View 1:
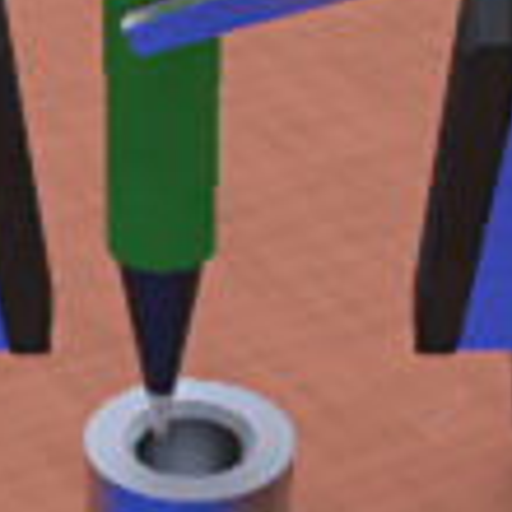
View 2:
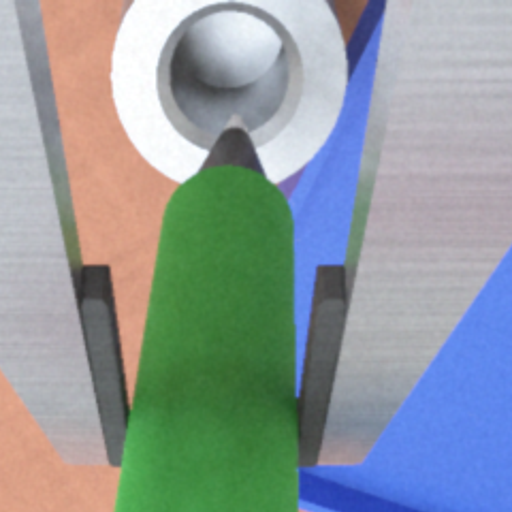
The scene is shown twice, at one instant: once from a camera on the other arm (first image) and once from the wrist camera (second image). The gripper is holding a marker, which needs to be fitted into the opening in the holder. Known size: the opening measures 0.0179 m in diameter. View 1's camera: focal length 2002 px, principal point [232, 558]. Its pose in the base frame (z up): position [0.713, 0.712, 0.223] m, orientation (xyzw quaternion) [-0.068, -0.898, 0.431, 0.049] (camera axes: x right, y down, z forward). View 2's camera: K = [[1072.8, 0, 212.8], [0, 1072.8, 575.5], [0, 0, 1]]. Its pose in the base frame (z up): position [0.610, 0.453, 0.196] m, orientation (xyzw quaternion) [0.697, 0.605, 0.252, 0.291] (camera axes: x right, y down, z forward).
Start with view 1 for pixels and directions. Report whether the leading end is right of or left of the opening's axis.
left
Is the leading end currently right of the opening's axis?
no
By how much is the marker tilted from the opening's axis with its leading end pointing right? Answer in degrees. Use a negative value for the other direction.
0
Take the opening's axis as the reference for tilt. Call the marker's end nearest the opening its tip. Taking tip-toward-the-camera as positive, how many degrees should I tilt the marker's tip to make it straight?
-3 degrees
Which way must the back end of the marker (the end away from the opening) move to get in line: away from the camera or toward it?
Toward it
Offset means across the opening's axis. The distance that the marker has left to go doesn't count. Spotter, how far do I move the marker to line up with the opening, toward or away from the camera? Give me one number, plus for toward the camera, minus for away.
-1 mm
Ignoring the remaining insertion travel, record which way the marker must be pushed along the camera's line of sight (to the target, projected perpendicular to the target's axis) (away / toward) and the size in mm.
Away, 1 mm
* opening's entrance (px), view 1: [189, 438]
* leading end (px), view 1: [160, 432]
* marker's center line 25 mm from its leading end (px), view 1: [160, 295]
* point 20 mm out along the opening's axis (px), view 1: [191, 334]
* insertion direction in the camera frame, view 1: [-0.03, 0.78, 0.62]
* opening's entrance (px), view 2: [229, 81]
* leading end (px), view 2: [236, 120]
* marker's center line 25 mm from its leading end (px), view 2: [230, 198]
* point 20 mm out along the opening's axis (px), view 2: [231, 139]
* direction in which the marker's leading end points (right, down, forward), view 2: [0.05, -0.71, 0.70]
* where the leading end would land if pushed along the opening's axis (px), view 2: [236, 115]
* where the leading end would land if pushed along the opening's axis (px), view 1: [160, 441]
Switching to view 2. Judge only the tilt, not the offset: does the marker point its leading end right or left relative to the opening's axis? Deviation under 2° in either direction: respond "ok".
right
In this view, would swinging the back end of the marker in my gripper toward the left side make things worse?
Yes
